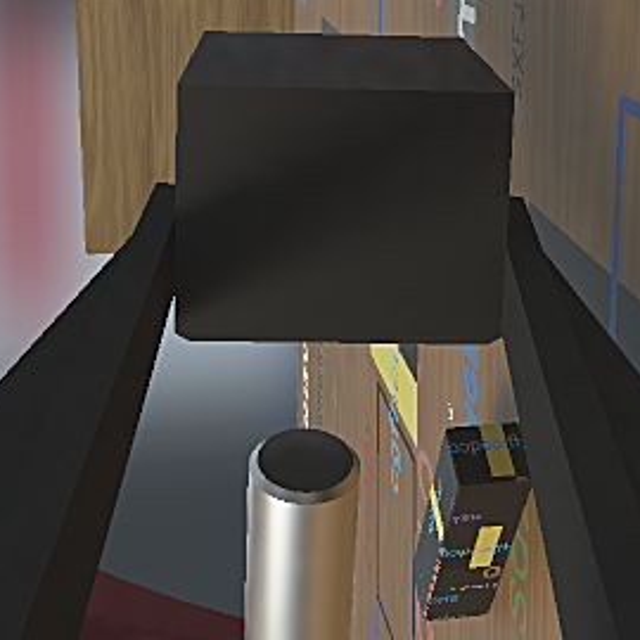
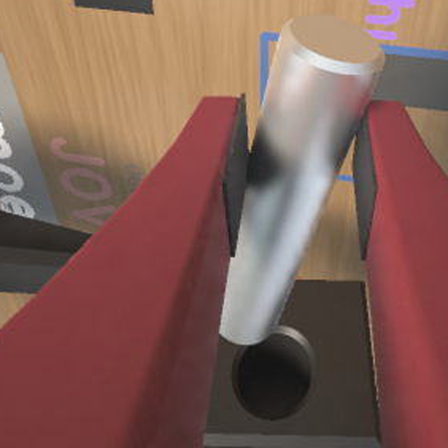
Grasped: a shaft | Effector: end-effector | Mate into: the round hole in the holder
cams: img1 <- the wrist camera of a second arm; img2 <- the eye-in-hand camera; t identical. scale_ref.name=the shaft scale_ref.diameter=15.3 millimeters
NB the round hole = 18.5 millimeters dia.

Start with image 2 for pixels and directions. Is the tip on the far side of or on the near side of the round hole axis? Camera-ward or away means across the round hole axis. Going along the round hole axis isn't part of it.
far side
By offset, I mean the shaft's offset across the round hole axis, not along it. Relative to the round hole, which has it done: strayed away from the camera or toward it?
away
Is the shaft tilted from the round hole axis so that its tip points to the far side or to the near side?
far side
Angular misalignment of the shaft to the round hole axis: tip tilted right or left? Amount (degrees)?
13° left
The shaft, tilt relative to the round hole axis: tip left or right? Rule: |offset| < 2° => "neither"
left
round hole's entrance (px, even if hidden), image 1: [296, 286]
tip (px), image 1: [305, 459]
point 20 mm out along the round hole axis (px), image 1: [292, 422]
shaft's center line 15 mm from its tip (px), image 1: [301, 545]
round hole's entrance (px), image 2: [274, 369]
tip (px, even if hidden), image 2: [245, 310]
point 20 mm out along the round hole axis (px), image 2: [273, 324]
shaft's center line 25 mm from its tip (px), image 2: [267, 241]
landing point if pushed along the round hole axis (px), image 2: [249, 360]
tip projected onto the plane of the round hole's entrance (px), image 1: [309, 302]
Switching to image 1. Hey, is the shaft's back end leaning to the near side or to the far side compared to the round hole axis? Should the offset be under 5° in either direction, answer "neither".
far side
